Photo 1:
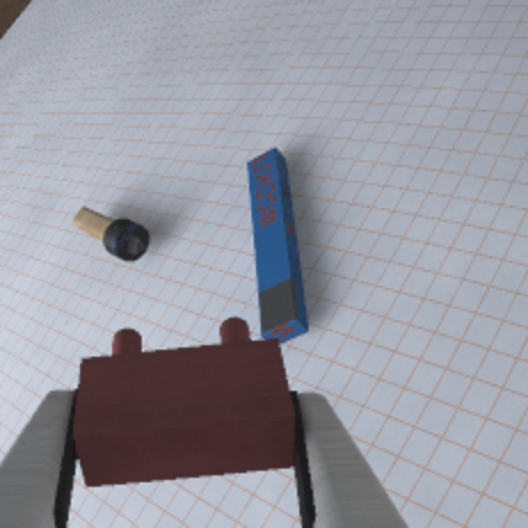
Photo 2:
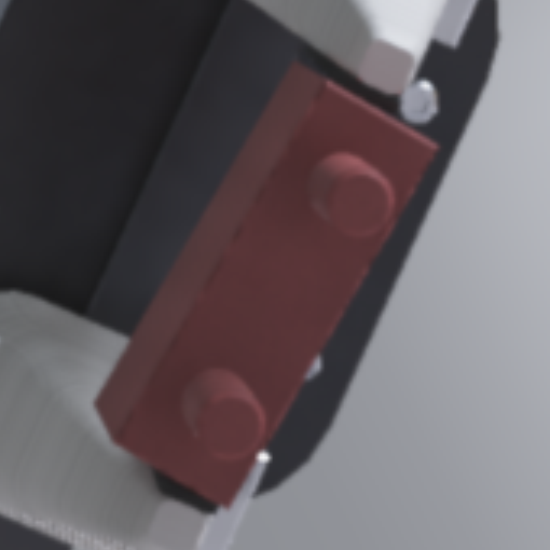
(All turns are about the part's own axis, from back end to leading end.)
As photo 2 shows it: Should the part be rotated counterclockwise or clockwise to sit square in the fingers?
Counterclockwise
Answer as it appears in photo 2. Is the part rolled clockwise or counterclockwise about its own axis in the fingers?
Clockwise
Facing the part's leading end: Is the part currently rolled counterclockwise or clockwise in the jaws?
Clockwise
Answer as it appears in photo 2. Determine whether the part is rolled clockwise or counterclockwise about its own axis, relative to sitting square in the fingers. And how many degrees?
Clockwise, 6°
